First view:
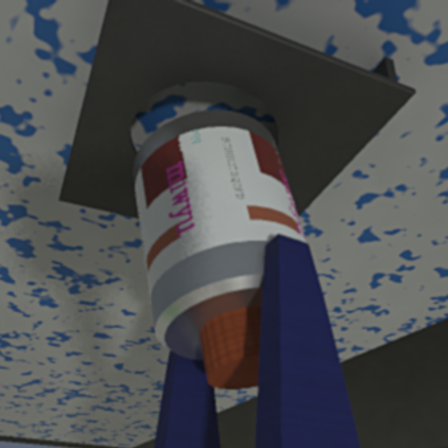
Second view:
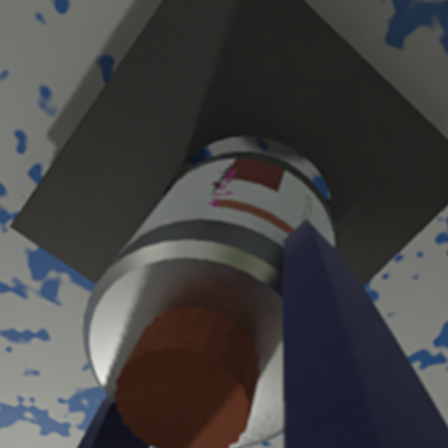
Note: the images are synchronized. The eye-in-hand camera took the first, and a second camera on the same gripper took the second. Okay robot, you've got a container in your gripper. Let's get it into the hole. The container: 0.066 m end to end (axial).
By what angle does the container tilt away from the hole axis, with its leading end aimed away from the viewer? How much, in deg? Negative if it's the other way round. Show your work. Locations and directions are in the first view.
If it were straight, the container would be seen about 49° from end-on
It's seen about 47° from end-on
Its rear end leans 49 - 47 = 2° toward the viewer, so its leading end points away from the viewer
So: +2
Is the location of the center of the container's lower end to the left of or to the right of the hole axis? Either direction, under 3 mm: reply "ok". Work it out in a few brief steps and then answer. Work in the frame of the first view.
Leading end at (205, 163), hole at (204, 141)
Gap along the axis ≈ 8.3 mm
Pushed straight in, it lands at (205, 141)
Its miss has a component of 0.2 px to the right
Scale that way ≈ 3.37 px/mm
Offset = 0.2 / 3.37 = 0.1 mm
So: ok
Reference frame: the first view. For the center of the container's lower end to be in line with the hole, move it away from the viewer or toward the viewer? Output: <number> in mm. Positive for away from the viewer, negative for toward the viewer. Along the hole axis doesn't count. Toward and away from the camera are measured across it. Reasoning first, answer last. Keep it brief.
The first view: leading end at (205, 163), hole at (204, 141)
The second view: leading end at (247, 236), hole at (246, 224)
Let g be the gap along the axis, d the offset away from the first view's camera, and s the offset to the right in the first view
s ≈ 0.0 mm
In the first view it looks 6.2 mm out along the axis: 0.73 g + 0.68 d = 6.2
In the second view it looks 2.9 mm out along the axis: 0.37 g - 0.87 d - 0.34 s = 2.9
Solving: g = 8.3 mm, d = 0.2 mm
So: -0.2
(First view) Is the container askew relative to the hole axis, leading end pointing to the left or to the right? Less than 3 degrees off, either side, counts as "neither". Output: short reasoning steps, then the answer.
Leading end at (205, 163)
50 mm back along its center line: (238, 312)
If it were straight, that would be at (205, 319)
The difference has a component of 32.4 px to the right
At about 3.99 px/mm, that's 32.4 / 3.99 = 8.1 mm
Its rear end leans asin(8.1 / 50) = 9° that way, so its leading end points to the left
So: Left
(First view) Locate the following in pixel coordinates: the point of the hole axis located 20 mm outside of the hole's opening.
(205, 196)
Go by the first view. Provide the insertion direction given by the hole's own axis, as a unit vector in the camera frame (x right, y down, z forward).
[-0.02, -0.91, 0.42]
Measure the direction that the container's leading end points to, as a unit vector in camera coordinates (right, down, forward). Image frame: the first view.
[-0.18, -0.87, 0.45]
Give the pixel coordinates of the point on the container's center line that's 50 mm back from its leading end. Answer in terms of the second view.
(203, 347)
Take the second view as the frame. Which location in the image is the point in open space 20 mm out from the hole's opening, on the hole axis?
(248, 257)
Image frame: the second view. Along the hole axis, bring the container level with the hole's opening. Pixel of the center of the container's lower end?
(246, 223)
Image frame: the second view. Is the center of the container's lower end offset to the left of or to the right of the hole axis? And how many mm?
0.0 mm
